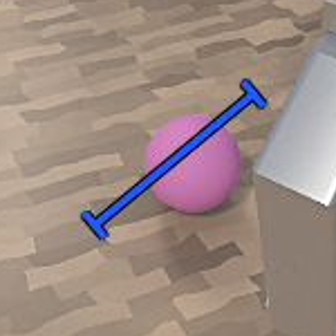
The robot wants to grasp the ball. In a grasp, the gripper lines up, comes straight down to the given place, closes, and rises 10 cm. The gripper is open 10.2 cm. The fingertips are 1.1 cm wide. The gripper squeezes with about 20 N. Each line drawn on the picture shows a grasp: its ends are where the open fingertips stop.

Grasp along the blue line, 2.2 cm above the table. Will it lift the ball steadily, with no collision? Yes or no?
Yes
